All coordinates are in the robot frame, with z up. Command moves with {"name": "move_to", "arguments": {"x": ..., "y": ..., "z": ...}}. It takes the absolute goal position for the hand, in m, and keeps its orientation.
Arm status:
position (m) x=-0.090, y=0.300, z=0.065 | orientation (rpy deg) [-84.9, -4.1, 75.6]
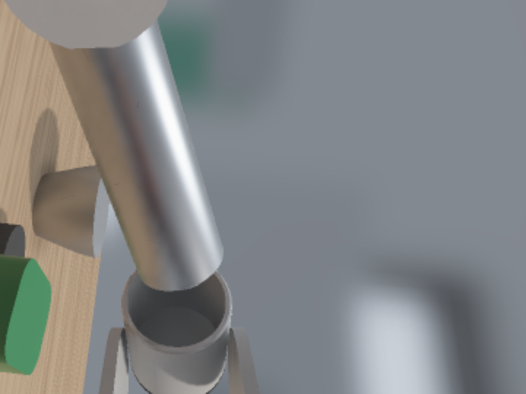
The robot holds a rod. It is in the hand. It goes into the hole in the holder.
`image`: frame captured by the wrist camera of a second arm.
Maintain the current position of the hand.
{"name": "move_to", "arguments": {"x": -0.090, "y": 0.300, "z": 0.065}}
